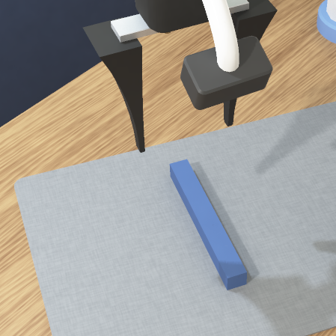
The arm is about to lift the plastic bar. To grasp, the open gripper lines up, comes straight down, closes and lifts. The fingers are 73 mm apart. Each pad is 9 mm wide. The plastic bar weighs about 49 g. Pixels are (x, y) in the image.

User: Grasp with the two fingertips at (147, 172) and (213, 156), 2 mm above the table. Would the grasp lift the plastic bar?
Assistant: No
